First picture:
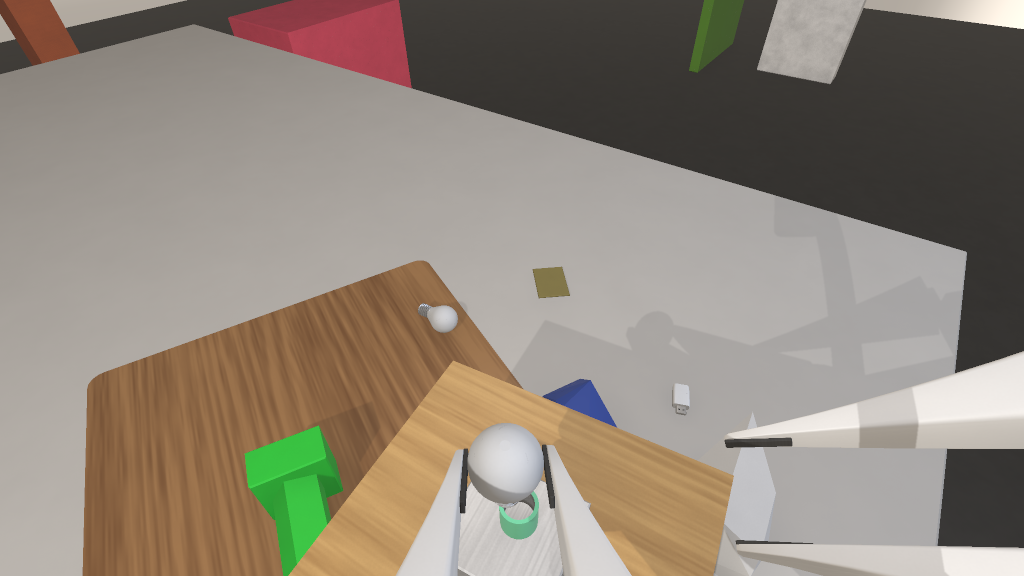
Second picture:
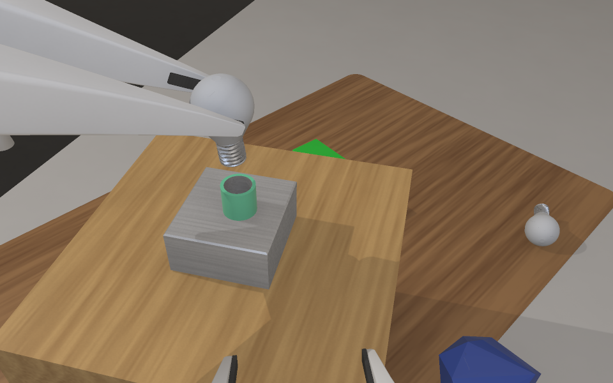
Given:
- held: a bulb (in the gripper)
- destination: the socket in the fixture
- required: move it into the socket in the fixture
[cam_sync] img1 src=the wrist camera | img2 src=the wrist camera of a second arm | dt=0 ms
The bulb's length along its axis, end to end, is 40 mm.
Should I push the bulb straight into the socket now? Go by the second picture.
Not yet. Swing the bulb's top 5 deg right, pivoting on its leading end. Move the bulb 1.0 mm right and 4.5 mm closer to the camera. Then push it straight in.
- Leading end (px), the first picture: [506, 492]
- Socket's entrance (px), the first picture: [518, 503]
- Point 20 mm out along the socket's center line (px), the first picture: [518, 479]
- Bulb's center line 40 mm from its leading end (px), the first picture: [505, 445]
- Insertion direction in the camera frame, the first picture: [0.01, 0.73, 0.68]
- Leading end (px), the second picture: [233, 159]
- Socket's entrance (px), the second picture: [237, 184]
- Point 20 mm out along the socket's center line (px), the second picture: [234, 147]
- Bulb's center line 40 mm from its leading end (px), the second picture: [216, 78]
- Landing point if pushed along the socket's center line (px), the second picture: [235, 178]
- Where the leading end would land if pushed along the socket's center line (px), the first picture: [507, 505]
